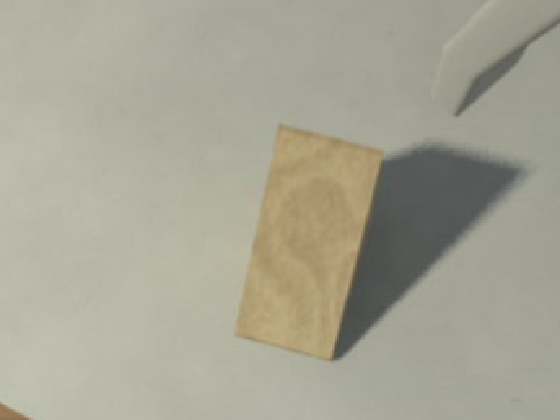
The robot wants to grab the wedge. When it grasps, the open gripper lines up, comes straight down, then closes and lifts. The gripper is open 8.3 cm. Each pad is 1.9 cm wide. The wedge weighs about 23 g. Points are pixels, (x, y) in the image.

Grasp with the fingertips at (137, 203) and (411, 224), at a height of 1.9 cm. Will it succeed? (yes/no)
yes
